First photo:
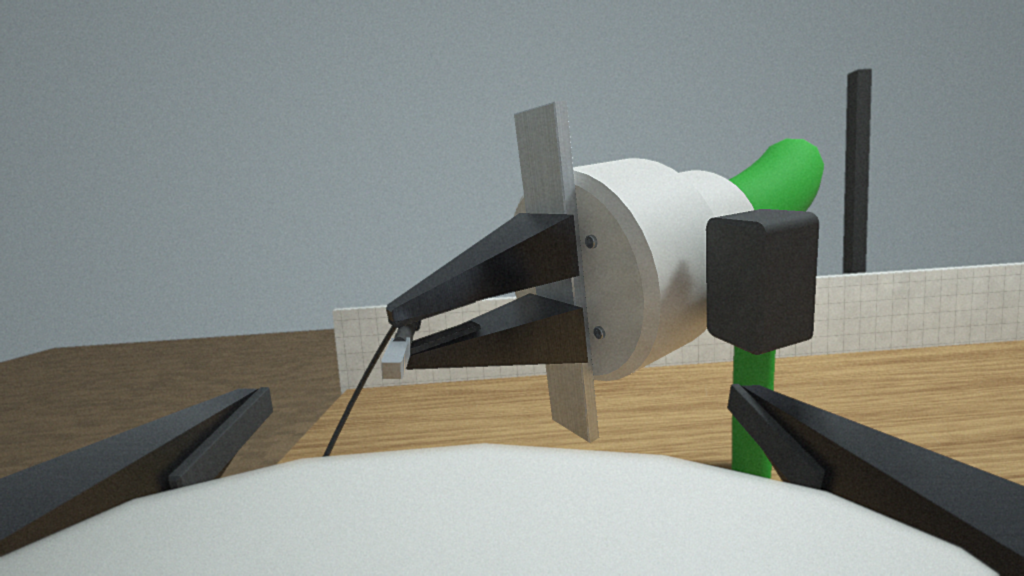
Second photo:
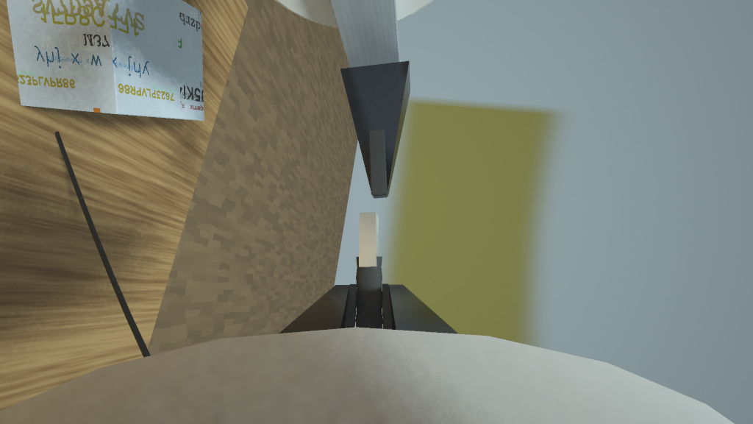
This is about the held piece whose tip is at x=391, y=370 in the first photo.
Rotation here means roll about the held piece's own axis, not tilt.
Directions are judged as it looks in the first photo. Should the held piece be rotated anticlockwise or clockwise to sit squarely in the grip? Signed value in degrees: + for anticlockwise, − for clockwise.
10
